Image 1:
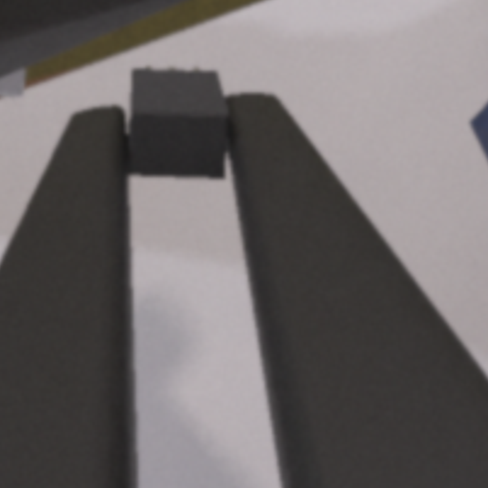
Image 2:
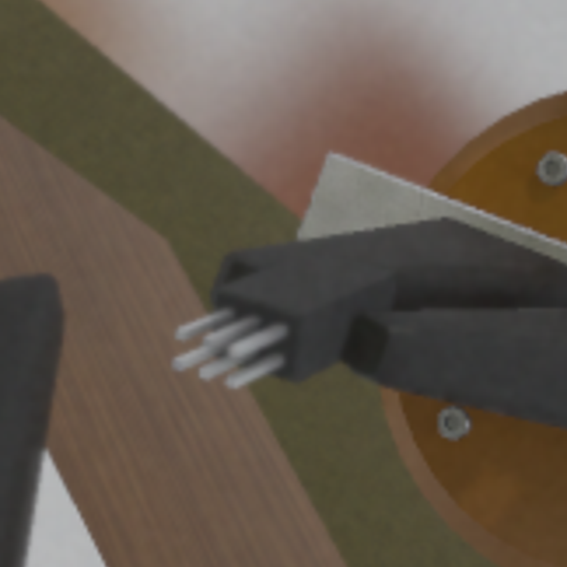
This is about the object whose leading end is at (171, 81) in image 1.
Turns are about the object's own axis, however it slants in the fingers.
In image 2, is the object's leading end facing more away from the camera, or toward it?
Toward
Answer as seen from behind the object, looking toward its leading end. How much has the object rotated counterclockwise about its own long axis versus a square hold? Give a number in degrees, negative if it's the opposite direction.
-8
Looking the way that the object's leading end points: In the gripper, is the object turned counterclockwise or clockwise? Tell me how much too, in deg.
Clockwise, 8 degrees
